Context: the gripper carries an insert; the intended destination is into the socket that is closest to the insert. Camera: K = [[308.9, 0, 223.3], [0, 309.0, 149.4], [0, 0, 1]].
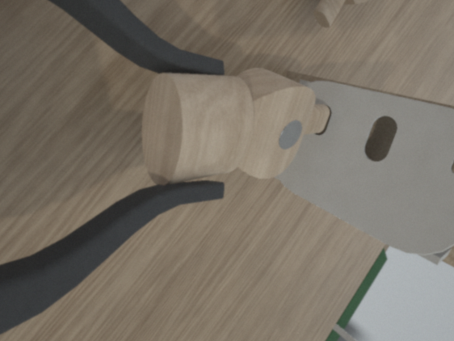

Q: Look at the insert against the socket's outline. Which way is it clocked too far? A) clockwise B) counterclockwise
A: A

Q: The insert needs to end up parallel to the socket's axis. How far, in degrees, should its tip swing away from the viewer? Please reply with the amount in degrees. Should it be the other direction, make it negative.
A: 3

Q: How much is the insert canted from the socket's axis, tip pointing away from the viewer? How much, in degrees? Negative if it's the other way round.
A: -3

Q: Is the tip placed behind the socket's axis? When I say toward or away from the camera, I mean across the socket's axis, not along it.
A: No

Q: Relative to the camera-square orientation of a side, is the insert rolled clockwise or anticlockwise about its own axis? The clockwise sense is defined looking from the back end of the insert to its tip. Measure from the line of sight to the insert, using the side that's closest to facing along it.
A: Clockwise

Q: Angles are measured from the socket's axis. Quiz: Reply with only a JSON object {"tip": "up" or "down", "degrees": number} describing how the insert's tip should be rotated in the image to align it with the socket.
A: {"tip": "down", "degrees": 7}

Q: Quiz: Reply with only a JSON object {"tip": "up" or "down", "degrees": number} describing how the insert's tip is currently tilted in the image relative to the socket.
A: {"tip": "up", "degrees": 7}

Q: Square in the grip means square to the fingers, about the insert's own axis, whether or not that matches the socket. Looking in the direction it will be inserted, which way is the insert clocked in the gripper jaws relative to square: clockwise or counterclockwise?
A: Clockwise

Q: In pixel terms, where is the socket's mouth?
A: [321, 120]

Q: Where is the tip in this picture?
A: [320, 118]

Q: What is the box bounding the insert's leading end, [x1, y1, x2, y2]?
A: [312, 104, 329, 131]

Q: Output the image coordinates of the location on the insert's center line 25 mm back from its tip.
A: [284, 121]

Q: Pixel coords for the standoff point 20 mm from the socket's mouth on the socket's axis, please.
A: [296, 117]

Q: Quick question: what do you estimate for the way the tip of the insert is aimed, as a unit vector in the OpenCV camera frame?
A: [0.78, -0.11, 0.62]

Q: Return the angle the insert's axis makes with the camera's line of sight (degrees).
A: 34

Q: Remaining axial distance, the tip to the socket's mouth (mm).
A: 3.9 mm

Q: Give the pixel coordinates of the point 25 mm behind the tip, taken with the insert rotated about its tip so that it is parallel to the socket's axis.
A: [287, 114]

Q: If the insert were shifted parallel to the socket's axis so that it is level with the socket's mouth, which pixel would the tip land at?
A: [325, 119]

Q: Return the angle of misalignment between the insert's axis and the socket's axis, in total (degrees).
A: 8
